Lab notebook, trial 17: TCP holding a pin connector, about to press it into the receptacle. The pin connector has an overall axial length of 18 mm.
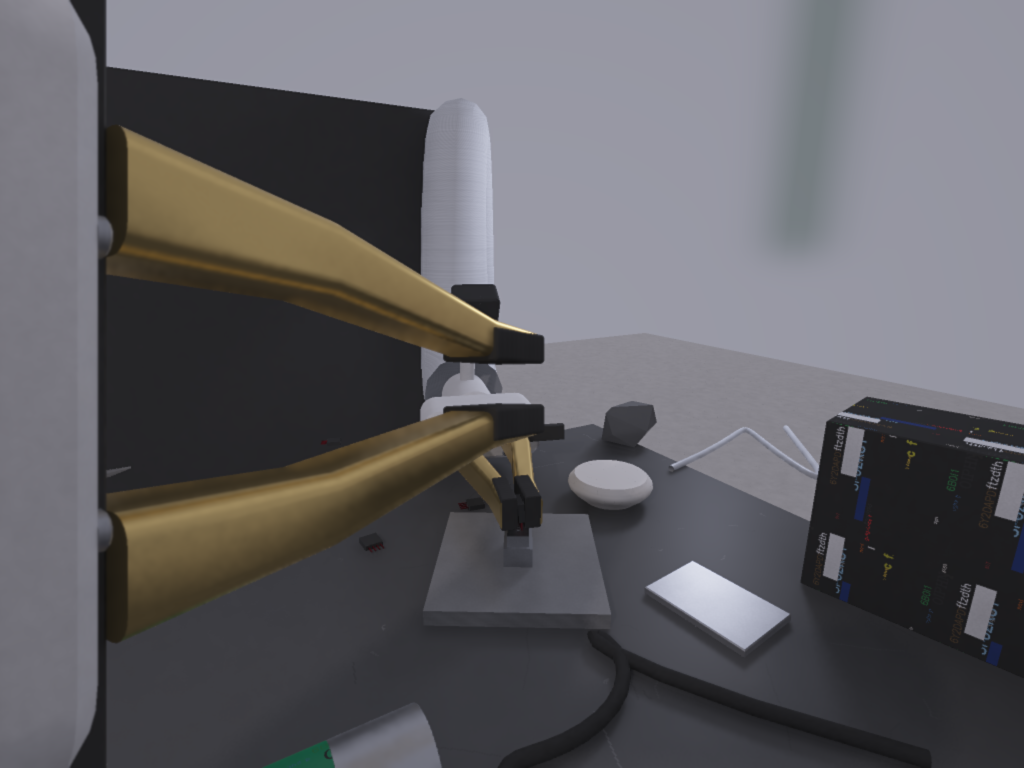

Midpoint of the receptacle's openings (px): x=518, y=527
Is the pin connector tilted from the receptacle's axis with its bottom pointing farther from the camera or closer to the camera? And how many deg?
Farther, 4.0°
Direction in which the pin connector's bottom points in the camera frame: [0.04, 0.95, 0.32]
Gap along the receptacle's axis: 0 mm
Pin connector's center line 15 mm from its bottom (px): x=519, y=503
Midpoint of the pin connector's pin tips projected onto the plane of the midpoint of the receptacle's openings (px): x=520, y=527
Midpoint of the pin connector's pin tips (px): x=520, y=526
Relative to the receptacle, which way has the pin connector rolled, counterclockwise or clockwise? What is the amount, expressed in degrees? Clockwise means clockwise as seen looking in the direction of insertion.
Hard to tell from this view: somewhere between 0.0° and 31.0° counterclockwise. I'd look again from closer, or from another side.
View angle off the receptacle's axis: 60.3°
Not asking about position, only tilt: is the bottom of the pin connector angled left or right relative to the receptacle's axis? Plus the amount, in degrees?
Right, 2.7°
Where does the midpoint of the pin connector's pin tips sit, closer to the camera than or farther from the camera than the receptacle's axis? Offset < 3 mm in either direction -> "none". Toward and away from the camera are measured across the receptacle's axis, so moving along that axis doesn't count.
none
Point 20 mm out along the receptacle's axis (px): x=518, y=495
